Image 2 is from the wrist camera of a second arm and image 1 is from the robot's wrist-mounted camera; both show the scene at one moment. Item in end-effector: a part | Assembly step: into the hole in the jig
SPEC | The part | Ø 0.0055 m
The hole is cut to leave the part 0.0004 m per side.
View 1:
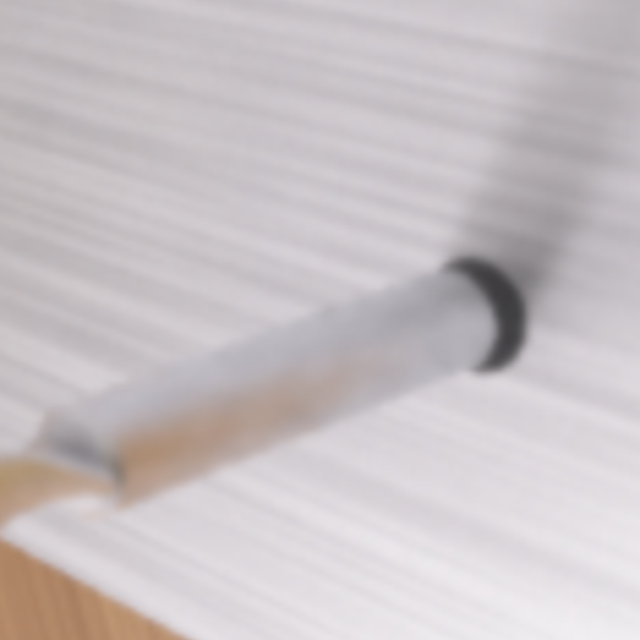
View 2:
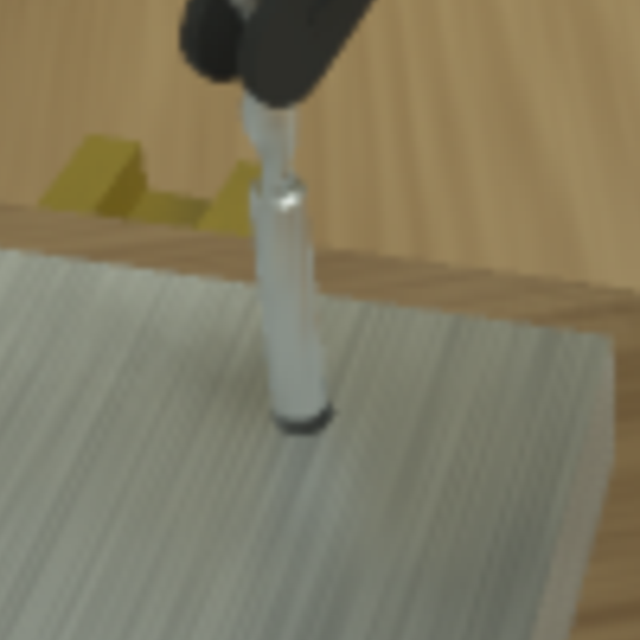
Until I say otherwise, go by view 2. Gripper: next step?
It's lined up and straight, so push it straight in.

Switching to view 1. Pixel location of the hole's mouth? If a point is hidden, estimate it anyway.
[474, 316]

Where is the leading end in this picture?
[454, 318]

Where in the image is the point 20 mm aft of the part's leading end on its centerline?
[188, 420]

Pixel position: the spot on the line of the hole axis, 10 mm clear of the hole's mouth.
[348, 364]

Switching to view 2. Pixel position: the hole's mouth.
[303, 413]

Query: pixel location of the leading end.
[299, 404]

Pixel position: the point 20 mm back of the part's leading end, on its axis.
[283, 248]

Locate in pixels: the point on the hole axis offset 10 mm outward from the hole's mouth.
[295, 337]

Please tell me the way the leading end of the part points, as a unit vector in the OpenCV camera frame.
[0.09, 0.88, 0.48]

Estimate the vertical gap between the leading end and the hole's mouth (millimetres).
1.4

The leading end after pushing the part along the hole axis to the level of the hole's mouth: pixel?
[300, 415]

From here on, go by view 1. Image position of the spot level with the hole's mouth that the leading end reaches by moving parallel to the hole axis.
[470, 312]

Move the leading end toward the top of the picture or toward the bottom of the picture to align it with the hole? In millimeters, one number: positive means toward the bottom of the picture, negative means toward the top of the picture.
0.3
